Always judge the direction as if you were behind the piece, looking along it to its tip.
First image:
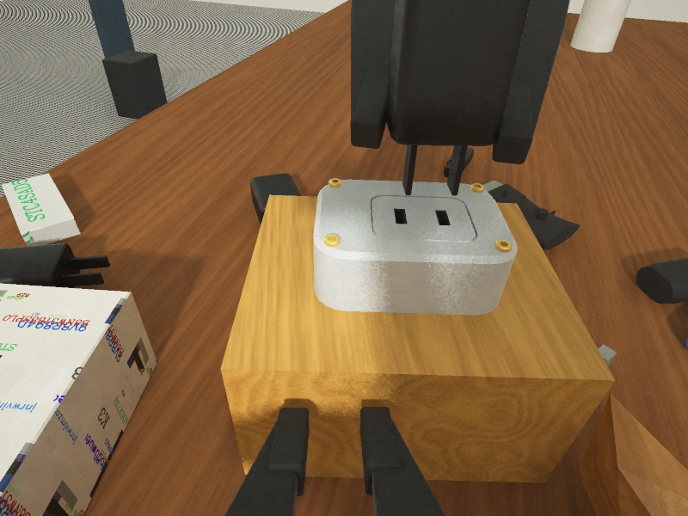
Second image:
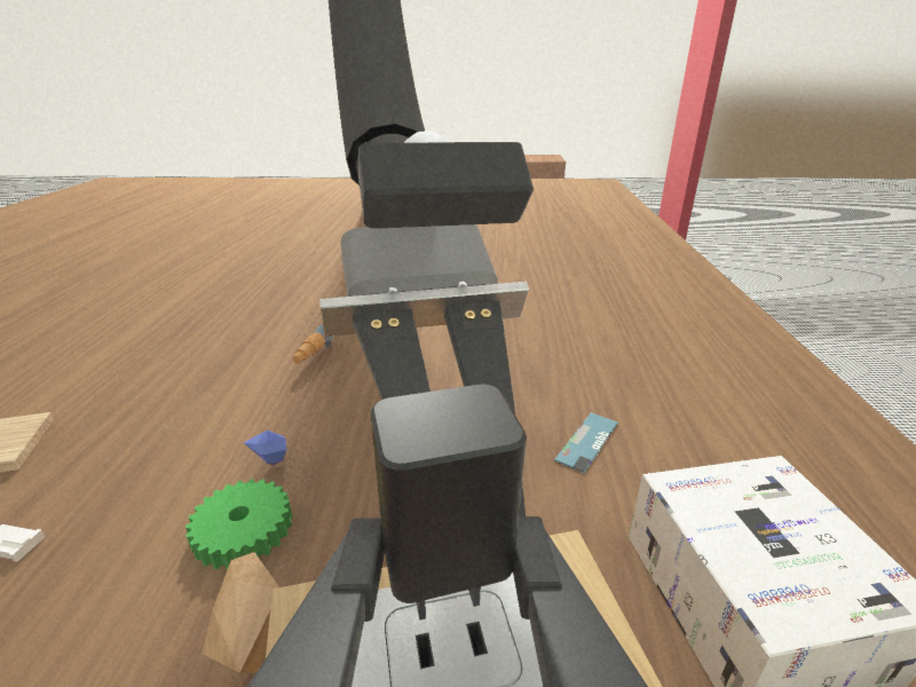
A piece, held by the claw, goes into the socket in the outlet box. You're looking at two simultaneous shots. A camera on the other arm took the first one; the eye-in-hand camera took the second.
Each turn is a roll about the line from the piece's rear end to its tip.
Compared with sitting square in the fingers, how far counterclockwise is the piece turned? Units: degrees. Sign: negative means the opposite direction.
+14
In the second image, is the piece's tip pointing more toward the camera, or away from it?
away
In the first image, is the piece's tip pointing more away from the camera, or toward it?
away
